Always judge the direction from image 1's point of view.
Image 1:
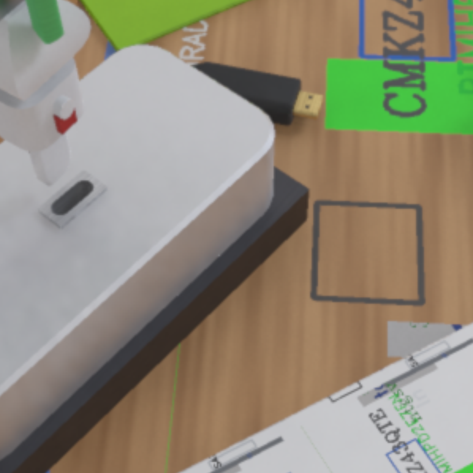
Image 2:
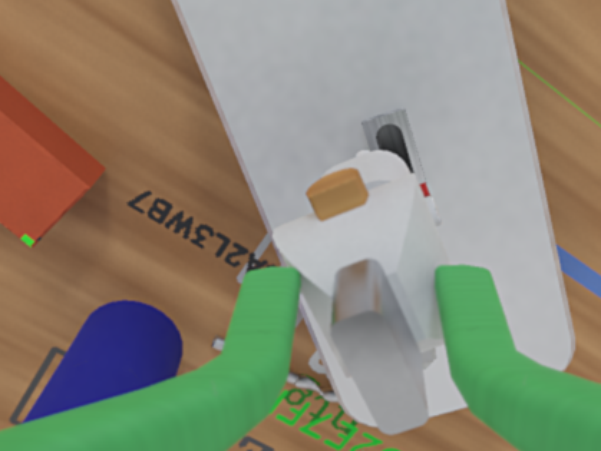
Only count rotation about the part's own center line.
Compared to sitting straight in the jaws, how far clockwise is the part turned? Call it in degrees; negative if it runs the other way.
-22
